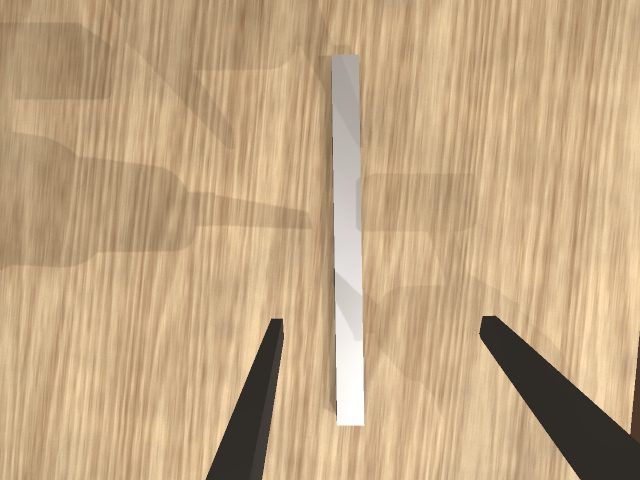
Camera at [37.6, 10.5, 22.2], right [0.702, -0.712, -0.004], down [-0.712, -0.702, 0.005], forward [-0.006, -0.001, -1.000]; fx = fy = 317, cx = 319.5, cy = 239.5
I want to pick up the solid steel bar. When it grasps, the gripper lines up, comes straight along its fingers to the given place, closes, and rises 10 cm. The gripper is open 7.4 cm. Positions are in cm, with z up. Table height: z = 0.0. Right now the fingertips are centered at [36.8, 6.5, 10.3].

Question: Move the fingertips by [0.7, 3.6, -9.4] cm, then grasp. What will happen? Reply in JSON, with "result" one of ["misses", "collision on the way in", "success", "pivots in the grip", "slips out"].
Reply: {"result": "success"}

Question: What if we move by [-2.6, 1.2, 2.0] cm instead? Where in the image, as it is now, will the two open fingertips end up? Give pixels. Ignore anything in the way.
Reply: [189, 376] and [426, 374]

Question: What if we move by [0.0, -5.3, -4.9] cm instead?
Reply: [366, 371] and [505, 370]
